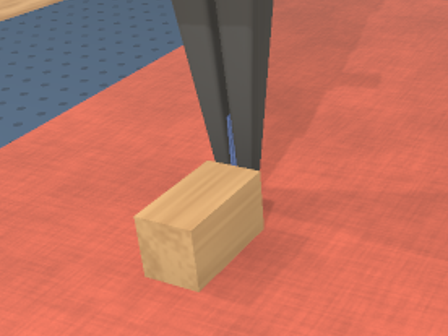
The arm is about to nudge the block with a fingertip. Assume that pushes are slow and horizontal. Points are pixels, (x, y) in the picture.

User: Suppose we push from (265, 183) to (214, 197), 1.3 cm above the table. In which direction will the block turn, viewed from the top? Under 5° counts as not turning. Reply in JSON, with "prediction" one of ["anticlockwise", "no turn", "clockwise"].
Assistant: {"prediction": "anticlockwise"}
